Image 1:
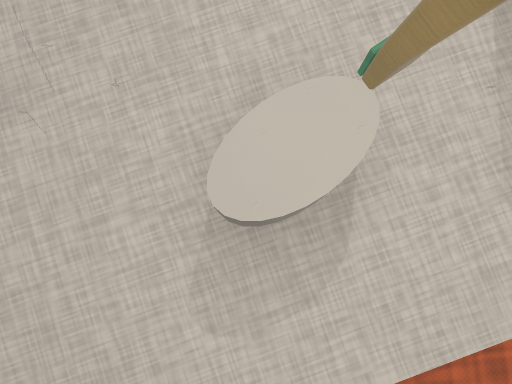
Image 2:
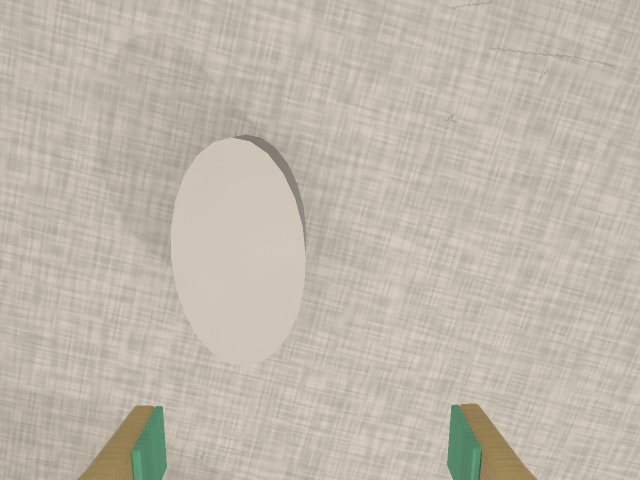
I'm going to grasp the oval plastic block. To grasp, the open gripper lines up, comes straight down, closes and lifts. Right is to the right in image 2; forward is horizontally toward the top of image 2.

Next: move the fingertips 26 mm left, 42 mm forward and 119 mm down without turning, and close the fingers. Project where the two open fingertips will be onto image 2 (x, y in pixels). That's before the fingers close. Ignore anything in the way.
[173, 184] and [321, 185]

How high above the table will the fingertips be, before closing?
18 mm

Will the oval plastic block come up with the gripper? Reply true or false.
true
